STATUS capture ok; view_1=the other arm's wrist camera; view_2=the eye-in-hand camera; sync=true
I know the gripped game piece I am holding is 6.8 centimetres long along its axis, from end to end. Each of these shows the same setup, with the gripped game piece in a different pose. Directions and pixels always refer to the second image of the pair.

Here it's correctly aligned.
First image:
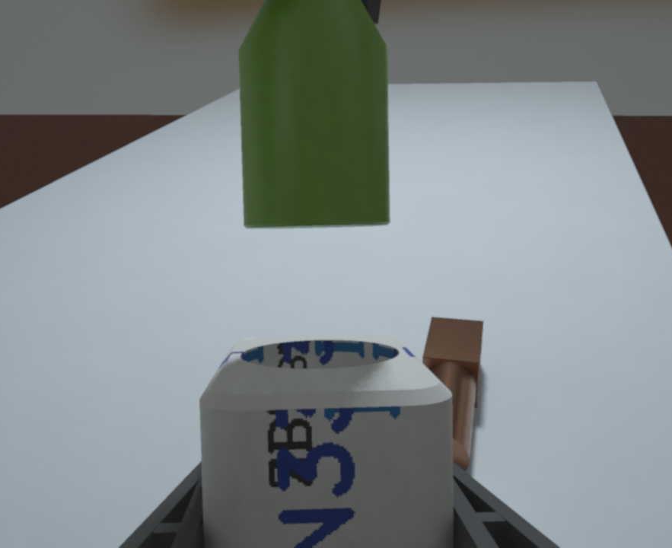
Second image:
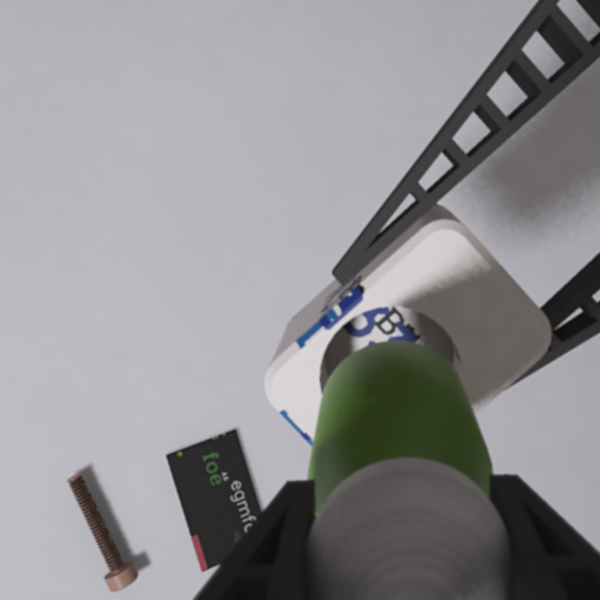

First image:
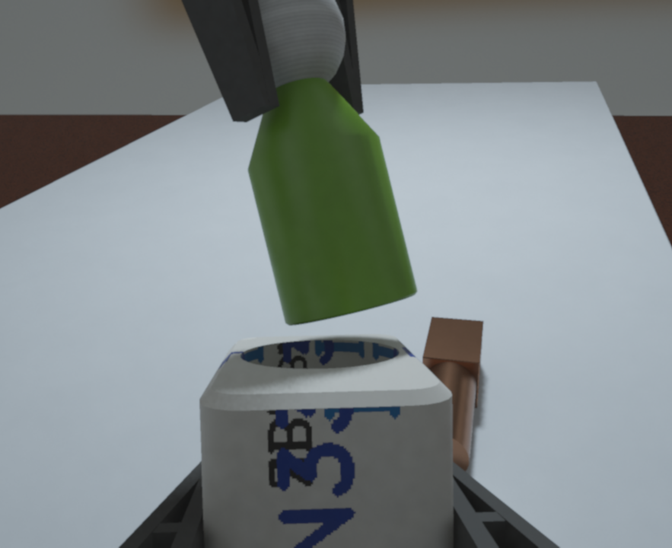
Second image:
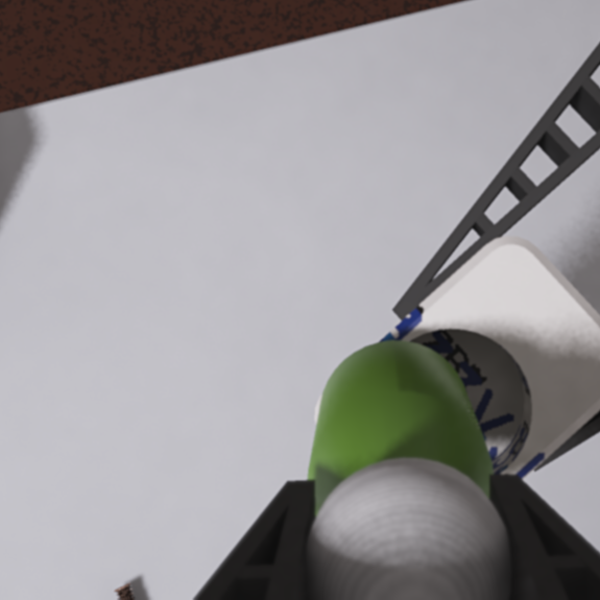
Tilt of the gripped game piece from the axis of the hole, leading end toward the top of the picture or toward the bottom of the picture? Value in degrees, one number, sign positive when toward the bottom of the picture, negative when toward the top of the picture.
-11.9
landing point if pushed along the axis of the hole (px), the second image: (396, 408)

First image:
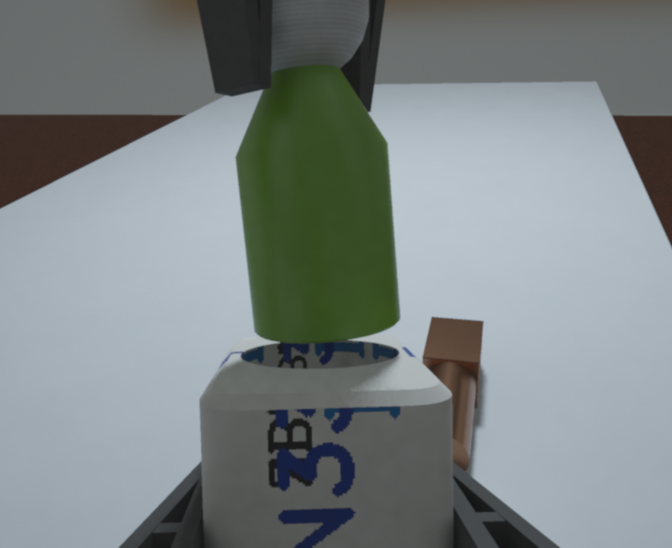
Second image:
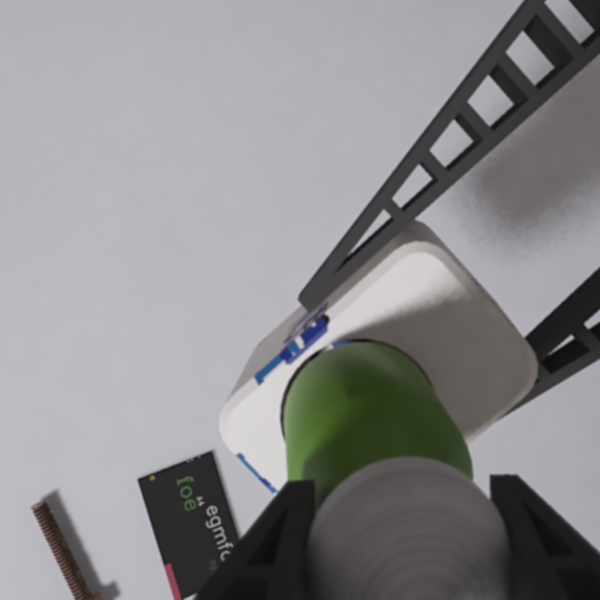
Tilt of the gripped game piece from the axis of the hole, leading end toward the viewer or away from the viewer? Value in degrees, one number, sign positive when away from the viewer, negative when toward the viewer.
0.6
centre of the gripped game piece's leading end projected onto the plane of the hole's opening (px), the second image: (359, 405)

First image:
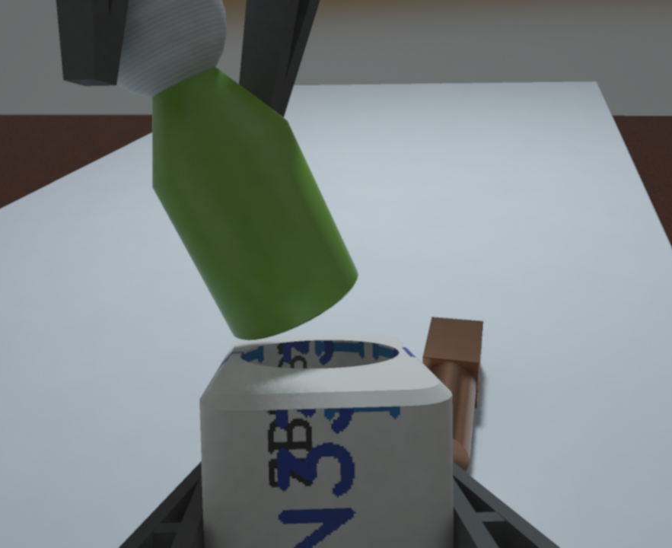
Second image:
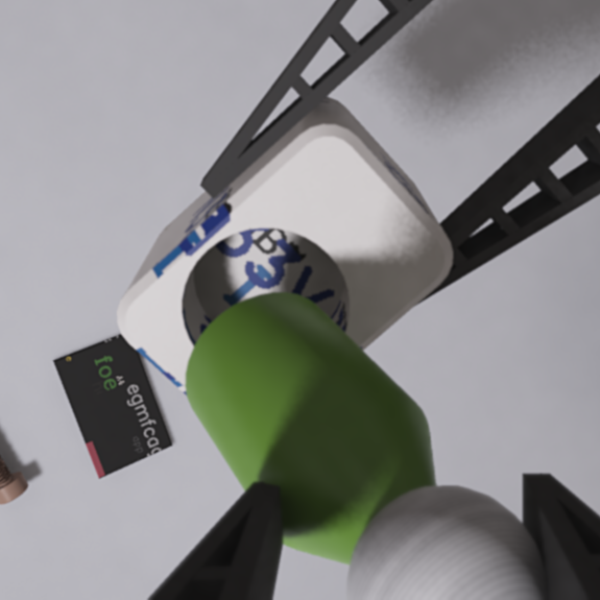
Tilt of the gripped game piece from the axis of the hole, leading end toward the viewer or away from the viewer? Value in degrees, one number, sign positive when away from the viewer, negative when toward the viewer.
-6.7
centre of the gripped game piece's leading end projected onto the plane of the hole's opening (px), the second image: (263, 342)

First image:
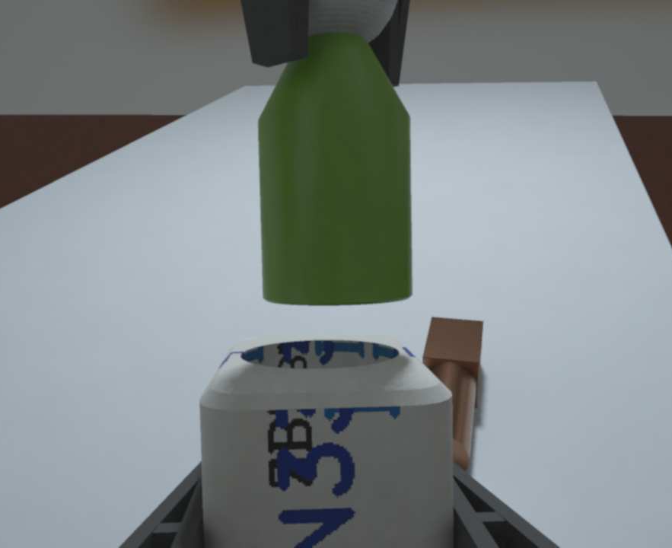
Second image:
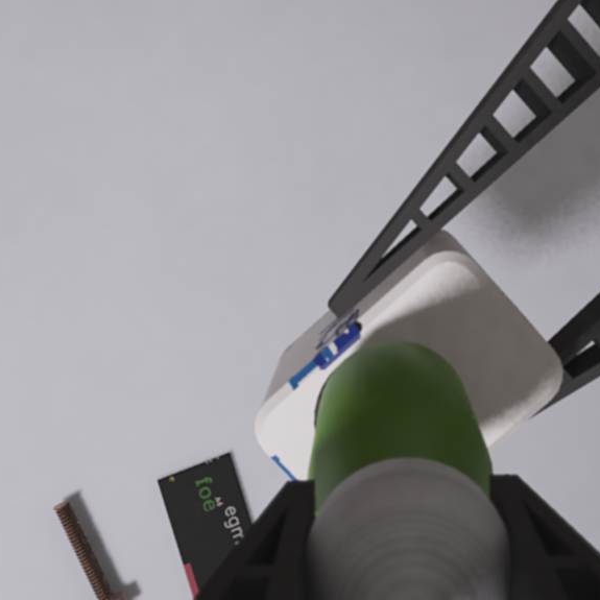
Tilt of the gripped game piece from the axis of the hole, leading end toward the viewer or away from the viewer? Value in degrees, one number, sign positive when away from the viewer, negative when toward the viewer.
0.0
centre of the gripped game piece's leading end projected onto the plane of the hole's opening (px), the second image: (392, 395)
